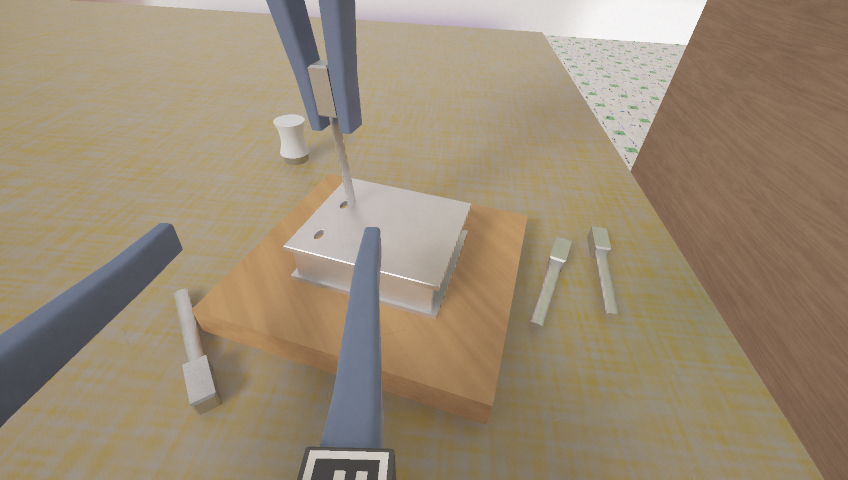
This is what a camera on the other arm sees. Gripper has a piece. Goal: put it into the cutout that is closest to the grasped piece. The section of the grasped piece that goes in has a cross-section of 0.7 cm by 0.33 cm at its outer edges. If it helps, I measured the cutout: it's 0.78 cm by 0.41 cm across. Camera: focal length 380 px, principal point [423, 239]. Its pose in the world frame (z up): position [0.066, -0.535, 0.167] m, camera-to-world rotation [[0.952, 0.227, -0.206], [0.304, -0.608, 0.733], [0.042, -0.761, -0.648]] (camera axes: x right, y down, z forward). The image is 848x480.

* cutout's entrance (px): [344, 204]
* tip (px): [352, 203]
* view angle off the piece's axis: 58°
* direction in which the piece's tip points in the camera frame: [0.06, 0.77, 0.63]
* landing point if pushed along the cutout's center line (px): [352, 204]
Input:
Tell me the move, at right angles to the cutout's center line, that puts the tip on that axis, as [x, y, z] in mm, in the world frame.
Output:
[-4.2, -1.5, 0.0]
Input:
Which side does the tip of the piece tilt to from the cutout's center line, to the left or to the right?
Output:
right
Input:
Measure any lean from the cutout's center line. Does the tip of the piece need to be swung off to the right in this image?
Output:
No.
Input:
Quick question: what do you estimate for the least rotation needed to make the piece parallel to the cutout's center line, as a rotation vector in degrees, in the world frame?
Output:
[-1, 6, 0]
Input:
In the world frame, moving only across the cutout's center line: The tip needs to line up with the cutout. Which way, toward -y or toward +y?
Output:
-y
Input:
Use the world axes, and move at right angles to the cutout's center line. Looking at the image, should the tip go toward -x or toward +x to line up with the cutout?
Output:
-x
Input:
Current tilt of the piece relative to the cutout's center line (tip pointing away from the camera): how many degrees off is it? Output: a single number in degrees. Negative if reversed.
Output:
-2
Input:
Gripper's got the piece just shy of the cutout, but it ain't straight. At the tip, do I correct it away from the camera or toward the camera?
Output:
Away
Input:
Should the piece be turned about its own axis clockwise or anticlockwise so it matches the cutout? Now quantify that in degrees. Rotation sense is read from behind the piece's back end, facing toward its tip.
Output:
Unclear from this view: somewhere between 13° clockwise and 20° anticlockwise. I'd look again from closer, or from another side.
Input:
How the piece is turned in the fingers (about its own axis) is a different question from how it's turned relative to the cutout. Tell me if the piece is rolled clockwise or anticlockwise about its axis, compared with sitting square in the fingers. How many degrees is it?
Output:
Can't tell exactly from this view: probably between 10° clockwise and 23° anticlockwise. I'd look again from closer, or from another side.
